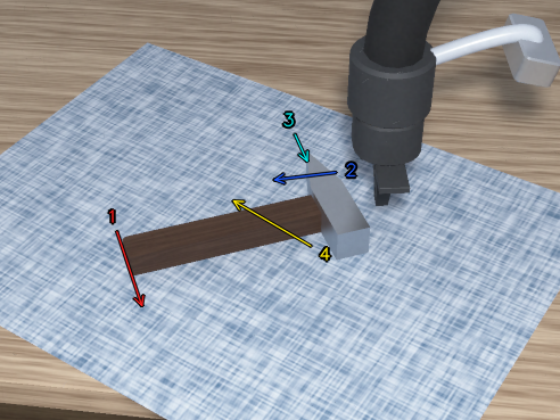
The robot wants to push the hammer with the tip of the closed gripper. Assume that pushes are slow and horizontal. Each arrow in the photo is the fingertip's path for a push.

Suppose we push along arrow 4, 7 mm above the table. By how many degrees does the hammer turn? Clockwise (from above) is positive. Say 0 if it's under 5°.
42
